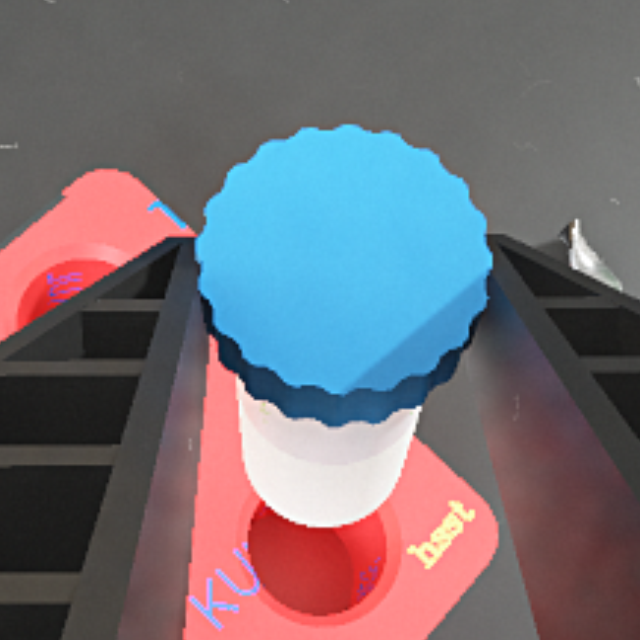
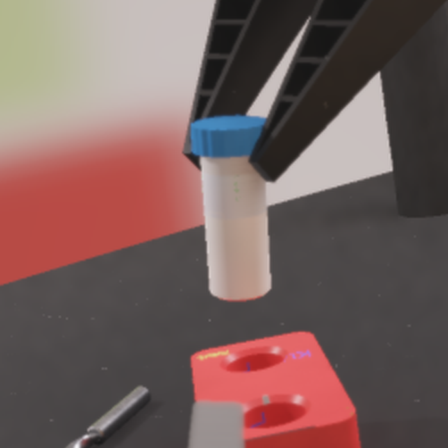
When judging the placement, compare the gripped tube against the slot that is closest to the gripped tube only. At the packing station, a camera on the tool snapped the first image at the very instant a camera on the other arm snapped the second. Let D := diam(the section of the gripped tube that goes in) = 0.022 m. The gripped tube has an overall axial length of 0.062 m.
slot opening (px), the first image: (320, 540)
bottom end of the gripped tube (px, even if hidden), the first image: (323, 449)
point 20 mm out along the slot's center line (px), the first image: (345, 509)
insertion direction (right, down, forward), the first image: [-0.17, 0.41, 0.90]
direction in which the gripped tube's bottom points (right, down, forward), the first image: [-0.01, 0.42, 0.91]
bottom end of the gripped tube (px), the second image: (240, 290)
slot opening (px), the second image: (254, 359)
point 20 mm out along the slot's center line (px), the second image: (245, 309)
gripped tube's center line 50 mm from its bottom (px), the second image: (232, 155)
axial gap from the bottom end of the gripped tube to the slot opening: 30 mm
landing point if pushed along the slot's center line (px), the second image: (253, 366)
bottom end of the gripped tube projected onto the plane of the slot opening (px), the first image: (288, 502)
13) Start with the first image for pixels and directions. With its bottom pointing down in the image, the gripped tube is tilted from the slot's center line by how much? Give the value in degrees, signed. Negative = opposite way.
0.0
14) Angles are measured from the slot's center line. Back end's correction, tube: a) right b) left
a
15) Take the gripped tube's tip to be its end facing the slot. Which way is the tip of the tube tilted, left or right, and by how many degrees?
Right, 8.9 degrees
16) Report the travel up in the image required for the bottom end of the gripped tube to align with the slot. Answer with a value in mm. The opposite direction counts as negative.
-6
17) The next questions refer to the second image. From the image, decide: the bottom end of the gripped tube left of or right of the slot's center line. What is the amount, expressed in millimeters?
left, 1 mm
